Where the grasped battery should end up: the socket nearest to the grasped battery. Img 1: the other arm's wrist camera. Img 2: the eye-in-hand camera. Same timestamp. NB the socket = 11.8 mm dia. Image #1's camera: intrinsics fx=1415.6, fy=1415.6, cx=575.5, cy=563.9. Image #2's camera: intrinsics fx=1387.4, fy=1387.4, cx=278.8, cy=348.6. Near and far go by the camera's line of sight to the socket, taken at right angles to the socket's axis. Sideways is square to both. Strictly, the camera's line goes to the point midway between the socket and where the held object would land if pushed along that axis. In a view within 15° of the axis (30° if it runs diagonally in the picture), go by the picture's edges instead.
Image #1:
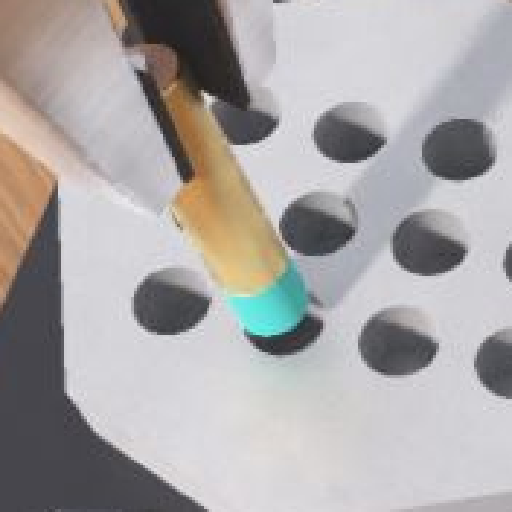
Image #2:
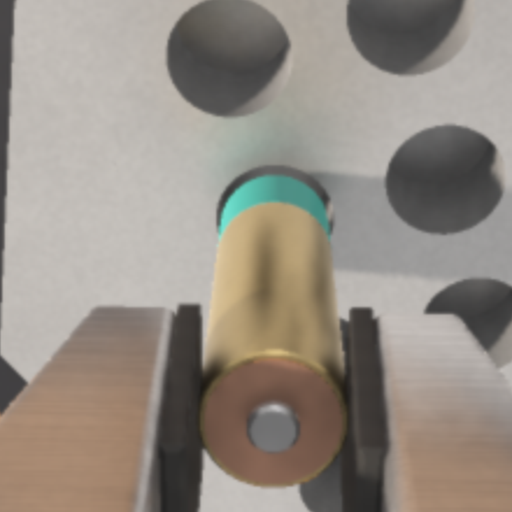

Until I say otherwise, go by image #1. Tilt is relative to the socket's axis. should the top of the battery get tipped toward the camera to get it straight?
yes
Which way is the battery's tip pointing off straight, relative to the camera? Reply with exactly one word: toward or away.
toward
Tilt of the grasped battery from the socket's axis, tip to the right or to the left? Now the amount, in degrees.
6° right
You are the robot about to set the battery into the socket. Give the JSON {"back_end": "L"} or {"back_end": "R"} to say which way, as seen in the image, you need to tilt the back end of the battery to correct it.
{"back_end": "R"}
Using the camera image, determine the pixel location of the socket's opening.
(284, 320)
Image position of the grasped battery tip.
(275, 307)
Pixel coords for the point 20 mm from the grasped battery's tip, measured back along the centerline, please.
(220, 212)
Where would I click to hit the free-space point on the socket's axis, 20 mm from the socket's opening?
(250, 237)
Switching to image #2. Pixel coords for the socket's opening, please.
(275, 219)
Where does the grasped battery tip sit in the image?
(274, 226)
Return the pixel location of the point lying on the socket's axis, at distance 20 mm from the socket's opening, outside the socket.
(272, 322)
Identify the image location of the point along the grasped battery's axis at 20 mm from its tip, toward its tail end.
(274, 298)
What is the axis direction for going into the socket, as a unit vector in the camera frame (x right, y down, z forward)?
[0.01, -0.53, 0.85]
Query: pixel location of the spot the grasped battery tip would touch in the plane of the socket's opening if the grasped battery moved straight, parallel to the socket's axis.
(275, 212)
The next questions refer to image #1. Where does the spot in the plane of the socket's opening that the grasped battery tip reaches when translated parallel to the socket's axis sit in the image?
(280, 318)
